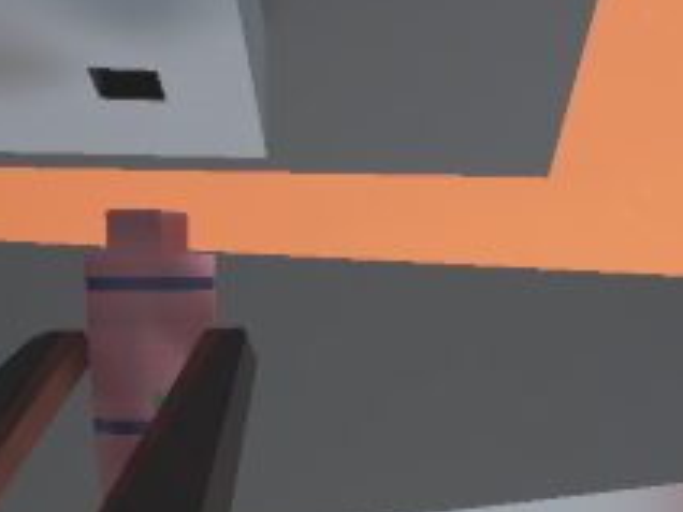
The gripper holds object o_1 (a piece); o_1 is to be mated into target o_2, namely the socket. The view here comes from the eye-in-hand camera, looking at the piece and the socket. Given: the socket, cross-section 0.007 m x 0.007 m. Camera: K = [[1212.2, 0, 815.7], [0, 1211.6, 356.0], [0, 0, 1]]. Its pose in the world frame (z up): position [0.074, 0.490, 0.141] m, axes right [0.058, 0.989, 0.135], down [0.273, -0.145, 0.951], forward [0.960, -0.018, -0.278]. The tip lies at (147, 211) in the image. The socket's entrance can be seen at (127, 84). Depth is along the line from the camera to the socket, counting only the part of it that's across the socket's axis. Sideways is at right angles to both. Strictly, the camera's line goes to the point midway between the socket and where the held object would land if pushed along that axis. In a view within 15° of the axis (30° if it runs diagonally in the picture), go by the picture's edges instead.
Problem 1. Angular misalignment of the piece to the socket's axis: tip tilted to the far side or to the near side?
near side

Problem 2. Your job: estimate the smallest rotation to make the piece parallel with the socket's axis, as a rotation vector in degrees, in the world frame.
[-8, -19, 0]

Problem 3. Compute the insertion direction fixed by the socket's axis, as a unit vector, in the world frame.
[0.00, 0.00, -1.00]

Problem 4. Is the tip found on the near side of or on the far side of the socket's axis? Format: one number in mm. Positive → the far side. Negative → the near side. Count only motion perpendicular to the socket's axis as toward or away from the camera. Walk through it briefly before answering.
Tip at (147, 211), socket at (127, 84)
Gap along the axis ≈ 17.5 mm
Pushed straight in, it lands at (150, 76)
Its miss has a component of 11.1 px to the near side
Scale that way ≈ 4.17 px/mm
Offset = 11.1 / 4.17 = 2.7 mm
Answer: -2.7

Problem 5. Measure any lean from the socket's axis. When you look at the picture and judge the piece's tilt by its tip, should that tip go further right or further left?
The tip should go further right.

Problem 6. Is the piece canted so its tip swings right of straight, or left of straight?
Left

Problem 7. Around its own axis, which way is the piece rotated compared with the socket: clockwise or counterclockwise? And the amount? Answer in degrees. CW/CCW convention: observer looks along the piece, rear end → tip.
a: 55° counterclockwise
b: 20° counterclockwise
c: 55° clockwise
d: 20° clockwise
b

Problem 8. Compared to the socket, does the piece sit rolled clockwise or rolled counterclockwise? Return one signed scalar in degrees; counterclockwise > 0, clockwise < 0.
20

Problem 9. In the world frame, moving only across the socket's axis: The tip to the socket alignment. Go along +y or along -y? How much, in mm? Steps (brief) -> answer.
Move right ≈ -2.3 mm, along [0.53, 0.85, 0.00]
Move to the far side ≈ 2.6 mm, along [0.85, -0.53, 0.00]
y: -2.3 × 0.85 + 2.6 × -0.53 = -3.3 mm
Answer: -y, 3.3 mm

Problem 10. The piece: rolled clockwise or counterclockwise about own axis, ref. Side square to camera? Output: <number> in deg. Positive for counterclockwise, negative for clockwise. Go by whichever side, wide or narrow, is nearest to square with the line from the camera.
29
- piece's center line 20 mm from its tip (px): (153, 385)
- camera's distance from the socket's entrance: 17.0 cm
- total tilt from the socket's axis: 21°
